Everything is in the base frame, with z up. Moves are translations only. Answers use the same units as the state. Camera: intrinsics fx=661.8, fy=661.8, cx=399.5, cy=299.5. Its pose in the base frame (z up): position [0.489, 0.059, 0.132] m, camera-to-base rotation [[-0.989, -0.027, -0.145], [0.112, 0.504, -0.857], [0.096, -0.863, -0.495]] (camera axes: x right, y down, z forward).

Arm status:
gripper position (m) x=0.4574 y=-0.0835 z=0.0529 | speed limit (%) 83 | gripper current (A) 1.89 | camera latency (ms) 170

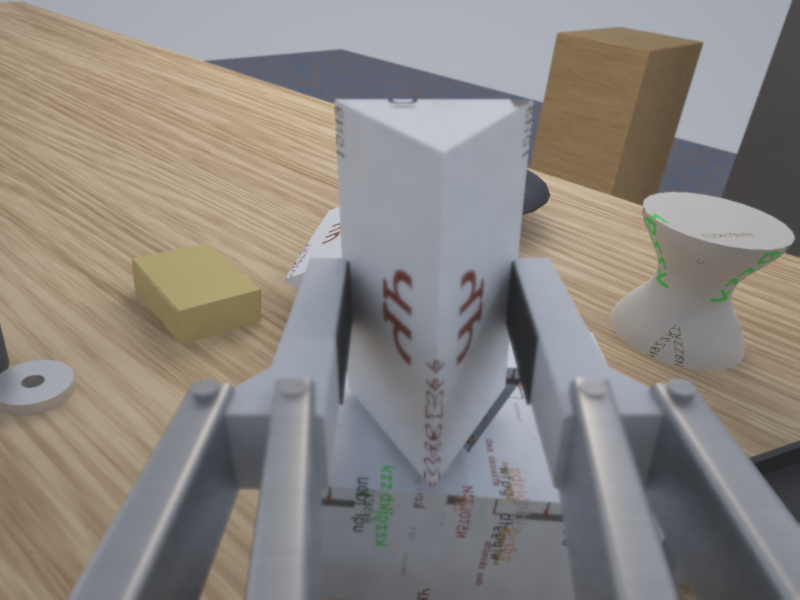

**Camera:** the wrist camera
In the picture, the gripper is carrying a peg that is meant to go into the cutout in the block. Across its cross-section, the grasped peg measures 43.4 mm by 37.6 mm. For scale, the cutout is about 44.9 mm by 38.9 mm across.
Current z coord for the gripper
0.0529
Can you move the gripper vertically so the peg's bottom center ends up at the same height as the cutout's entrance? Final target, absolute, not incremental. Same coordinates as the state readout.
x=0.4574 y=-0.0835 z=0.0497
